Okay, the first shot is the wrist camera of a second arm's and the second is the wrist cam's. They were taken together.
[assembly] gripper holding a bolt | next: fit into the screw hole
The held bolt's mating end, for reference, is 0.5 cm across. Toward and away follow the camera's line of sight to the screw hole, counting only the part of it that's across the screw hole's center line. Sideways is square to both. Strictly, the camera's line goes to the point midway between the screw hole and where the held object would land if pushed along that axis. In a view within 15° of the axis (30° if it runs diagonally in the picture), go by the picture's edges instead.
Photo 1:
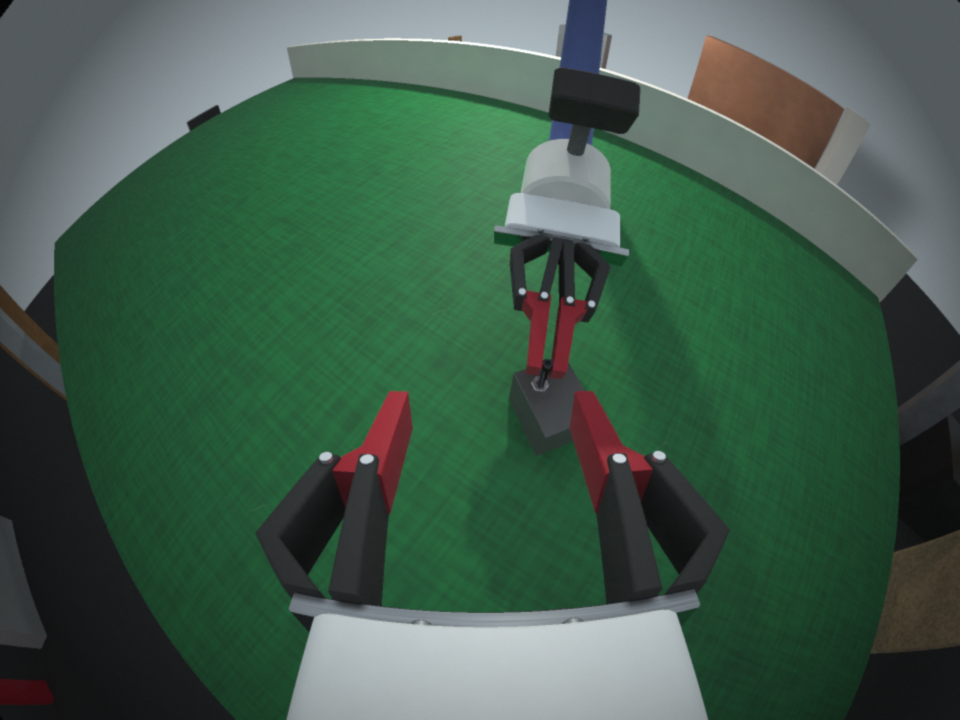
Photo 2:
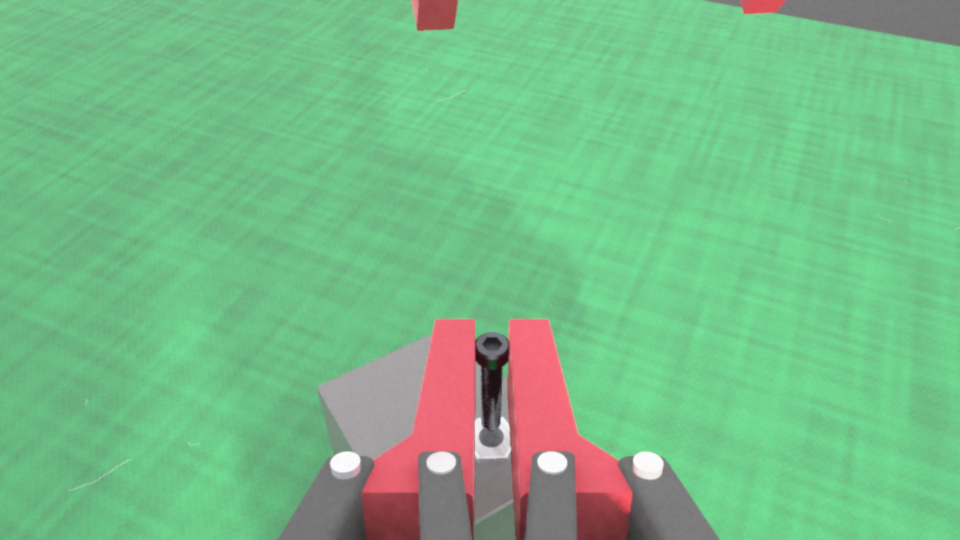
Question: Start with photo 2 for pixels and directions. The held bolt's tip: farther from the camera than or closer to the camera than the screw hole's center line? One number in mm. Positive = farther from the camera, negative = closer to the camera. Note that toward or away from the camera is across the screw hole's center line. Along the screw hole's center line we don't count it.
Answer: 2.6
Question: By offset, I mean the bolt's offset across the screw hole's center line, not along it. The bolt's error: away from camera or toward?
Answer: Away from the camera.
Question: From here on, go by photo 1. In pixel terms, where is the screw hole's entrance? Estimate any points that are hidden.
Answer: [540, 383]
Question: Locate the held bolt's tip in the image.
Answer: [540, 385]
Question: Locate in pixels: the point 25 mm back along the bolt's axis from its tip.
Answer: [546, 367]
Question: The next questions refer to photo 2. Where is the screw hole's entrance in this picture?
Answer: [491, 436]
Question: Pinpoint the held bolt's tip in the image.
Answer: [490, 422]
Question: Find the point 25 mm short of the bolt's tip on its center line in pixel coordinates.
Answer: [492, 357]
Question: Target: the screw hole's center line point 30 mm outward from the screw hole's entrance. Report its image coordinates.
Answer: [492, 357]
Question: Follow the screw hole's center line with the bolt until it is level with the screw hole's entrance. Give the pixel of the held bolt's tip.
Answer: [490, 427]
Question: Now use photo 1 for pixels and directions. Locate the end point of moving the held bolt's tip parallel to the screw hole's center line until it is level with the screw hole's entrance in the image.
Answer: [540, 386]
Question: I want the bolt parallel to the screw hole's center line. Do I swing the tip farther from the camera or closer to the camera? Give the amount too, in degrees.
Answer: 0°
